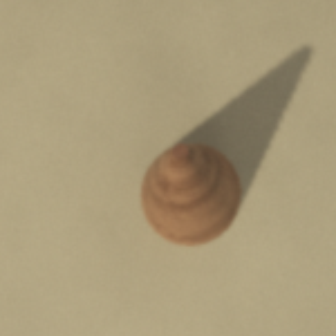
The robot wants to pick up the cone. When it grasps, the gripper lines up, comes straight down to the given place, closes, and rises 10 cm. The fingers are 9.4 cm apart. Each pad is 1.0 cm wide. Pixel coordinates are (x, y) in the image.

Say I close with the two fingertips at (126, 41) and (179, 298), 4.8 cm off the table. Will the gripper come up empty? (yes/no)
yes
